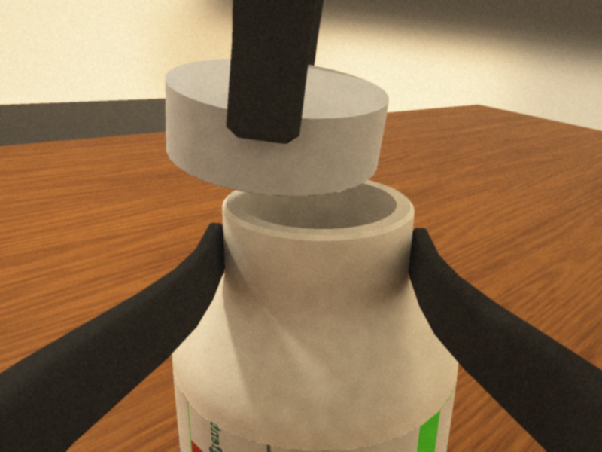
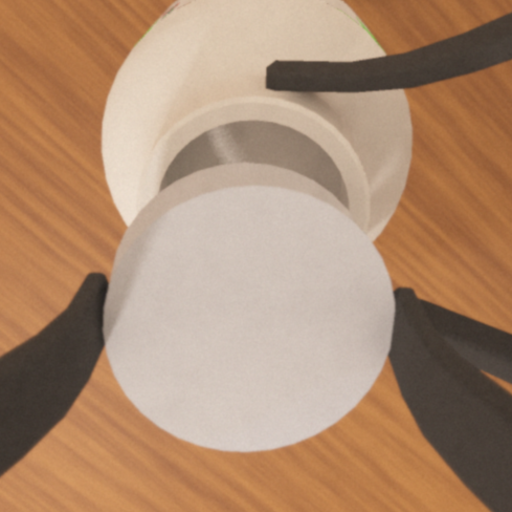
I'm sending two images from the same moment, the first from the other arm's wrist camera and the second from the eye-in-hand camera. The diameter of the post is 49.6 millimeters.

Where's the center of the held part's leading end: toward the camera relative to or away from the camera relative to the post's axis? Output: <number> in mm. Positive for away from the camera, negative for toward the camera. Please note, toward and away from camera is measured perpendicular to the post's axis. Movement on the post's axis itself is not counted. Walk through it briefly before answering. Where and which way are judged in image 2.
Image 2: leading end at [242, 291], post at [252, 215]
Image 1: leading end at [273, 151], post at [317, 199]
Let g be the gap along the axis, d the offset away from image 2's camera, and s the offset to the right in image 2
s ≈ -1.1 mm
In image 2 it looks 15.5 mm out along the axis: 0.38 g + 0.92 d + 0.01 s = 15.5
In image 1 it looks 12.1 mm out along the axis: 0.95 g + 0.01 d - 0.32 s = 12.1
Solving: g = 12.2 mm, d = 11.8 mm
Answer: 11.8

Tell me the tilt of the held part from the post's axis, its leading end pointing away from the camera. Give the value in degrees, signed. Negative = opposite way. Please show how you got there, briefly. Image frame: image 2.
If it were straight, the held part would be seen about 28° from end-on
It's seen about 23° from end-on
Its tail end leans 28 - 23 = 5° toward the camera, so its leading end points away from the camera
Answer: 5

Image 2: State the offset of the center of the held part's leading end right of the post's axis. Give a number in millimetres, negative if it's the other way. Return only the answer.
-1.1

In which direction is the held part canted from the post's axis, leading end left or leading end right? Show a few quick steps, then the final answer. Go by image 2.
Leading end at [242, 291]
10 mm back along its center line: [247, 311]
If it were straight, that would be at [241, 316]
The difference has a component of 5.7 px right
At about 5.22 px/mm, that's 5.7 / 5.22 = 1.1 mm
Its tail end leans asin(1.1 / 10) = 6° that way, so its leading end points left
Answer: Left
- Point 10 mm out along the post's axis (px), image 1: [318, 162]
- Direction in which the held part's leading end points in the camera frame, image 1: [-0.10, 0.88, 0.47]
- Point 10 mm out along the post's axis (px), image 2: [251, 234]
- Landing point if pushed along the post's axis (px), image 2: [244, 264]
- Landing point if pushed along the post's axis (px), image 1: [273, 197]
